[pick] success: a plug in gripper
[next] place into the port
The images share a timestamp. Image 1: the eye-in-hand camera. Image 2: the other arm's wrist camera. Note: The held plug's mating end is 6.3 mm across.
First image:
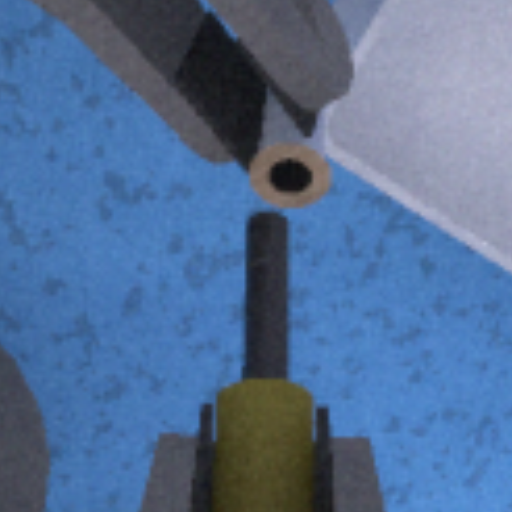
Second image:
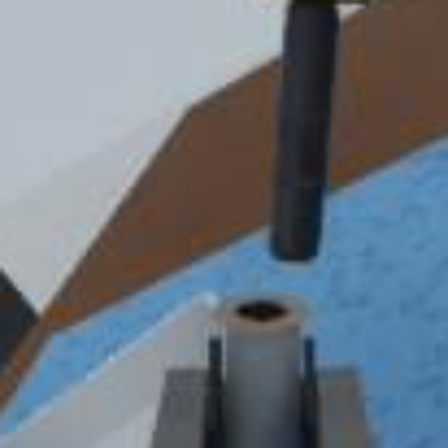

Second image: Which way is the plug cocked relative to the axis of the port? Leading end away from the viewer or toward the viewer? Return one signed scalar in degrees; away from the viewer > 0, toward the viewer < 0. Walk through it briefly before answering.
If it were straight, the plug would be seen about 70° from end-on
It's seen about 81° from end-on
Its back end leans 81 - 70 = 11° away from the viewer, so its leading end points toward the viewer
So: -11
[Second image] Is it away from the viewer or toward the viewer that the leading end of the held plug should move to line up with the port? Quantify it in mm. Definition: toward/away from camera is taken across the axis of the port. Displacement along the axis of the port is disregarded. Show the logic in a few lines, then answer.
The second image: leading end at (293, 259), port at (262, 311)
The first image: leading end at (268, 219), port at (290, 176)
Let g be the gap along the axis, d the offset away from the second image's camera, and s the offset to the right in the second image
s ≈ 3.7 mm
In the second image it looks 6.2 mm out along the axis: 0.93 g + 0.38 d - 0.01 s = 6.2
In the first image it looks -2.6 mm across the axis (right is positive): 0.65 d - 0.76 s = -2.6
Solving: g = 6.6 mm, d = 0.3 mm
So: toward, 0.3 mm
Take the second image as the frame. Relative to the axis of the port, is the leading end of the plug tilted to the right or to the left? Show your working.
Leading end at (293, 259)
20 mm back along its center line: (306, 89)
If it were straight, that would be at (295, 92)
The difference has a component of 11.9 px to the right
At about 8.7 px/mm, that's 11.9 / 8.7 = 1.4 mm
Its back end leans asin(1.4 / 20) = 4° that way, so its leading end points to the left
So: left
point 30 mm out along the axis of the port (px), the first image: (276, 328)
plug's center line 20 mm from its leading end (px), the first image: (266, 337)
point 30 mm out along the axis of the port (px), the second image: (262, 62)
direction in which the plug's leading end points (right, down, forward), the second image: [-0.07, 0.96, 0.26]
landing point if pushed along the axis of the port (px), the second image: (292, 310)
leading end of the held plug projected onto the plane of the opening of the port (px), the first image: (271, 189)
